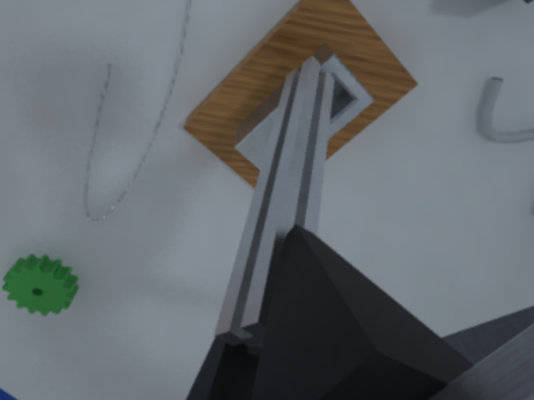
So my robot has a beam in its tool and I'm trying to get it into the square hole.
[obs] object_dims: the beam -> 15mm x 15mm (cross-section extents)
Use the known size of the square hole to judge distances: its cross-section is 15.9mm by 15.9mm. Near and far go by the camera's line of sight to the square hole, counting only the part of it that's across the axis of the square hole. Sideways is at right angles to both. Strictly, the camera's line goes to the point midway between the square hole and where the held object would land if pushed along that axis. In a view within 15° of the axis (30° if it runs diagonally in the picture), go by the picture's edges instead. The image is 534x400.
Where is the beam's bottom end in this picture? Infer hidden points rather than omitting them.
[310, 77]

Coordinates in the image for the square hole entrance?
[331, 100]

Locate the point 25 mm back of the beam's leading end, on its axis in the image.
[304, 108]

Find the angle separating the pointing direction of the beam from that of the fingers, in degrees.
18

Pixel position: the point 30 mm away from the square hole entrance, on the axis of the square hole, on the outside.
[343, 124]

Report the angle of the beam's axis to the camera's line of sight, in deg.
30

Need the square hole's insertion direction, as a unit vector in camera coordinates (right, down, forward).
[-0.01, -0.50, 0.87]

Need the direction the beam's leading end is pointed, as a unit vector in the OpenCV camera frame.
[0.19, -0.68, 0.71]

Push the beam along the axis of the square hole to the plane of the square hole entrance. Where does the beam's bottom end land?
[309, 75]

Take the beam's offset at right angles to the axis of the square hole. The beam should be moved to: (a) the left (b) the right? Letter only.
b

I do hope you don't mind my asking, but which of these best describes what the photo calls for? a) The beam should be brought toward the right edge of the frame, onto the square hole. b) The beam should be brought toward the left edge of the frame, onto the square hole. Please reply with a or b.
a

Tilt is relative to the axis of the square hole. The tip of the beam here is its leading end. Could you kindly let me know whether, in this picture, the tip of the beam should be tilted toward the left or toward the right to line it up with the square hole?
The tip should be tilted toward the left.

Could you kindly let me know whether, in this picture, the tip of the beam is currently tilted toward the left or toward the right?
The tip is tilted toward the right.

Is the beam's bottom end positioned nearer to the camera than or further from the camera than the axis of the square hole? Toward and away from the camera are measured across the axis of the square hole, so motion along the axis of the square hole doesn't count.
nearer

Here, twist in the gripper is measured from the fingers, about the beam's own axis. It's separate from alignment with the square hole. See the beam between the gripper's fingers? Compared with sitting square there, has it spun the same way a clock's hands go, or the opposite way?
It has spun the same way as a clock's hands, by 13°.

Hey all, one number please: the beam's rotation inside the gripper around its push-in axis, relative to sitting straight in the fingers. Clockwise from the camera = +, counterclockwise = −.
13°

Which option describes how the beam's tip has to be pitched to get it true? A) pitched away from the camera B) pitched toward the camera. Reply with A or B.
A
